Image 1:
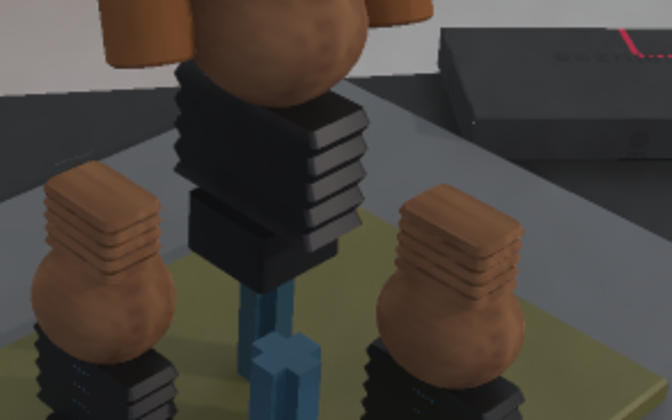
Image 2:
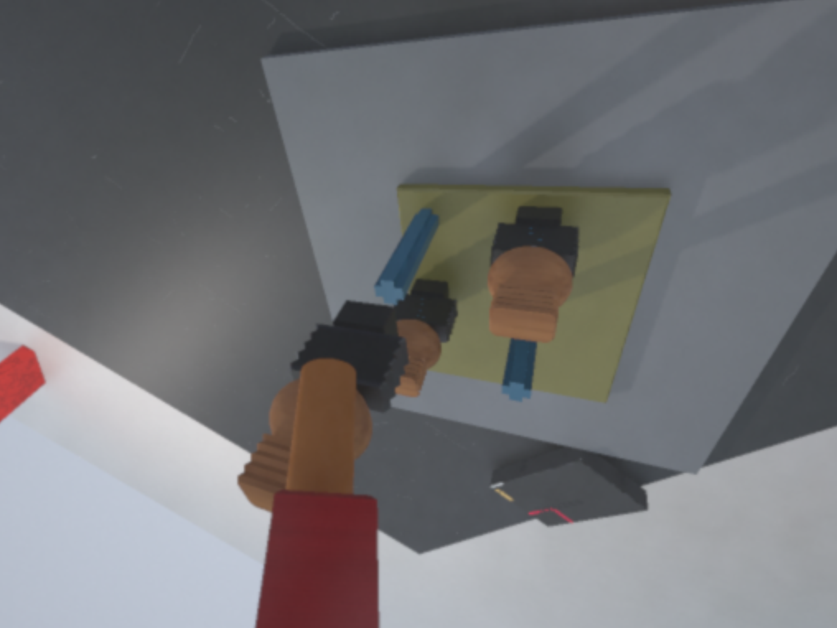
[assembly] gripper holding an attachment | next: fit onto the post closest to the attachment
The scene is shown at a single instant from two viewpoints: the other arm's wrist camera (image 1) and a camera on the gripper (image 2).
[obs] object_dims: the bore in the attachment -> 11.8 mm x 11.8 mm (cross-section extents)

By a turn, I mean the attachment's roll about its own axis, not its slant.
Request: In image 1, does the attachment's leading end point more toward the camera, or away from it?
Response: Away
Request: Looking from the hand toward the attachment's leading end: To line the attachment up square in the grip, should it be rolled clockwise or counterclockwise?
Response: Clockwise
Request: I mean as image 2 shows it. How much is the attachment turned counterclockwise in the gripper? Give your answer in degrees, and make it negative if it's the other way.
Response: +20
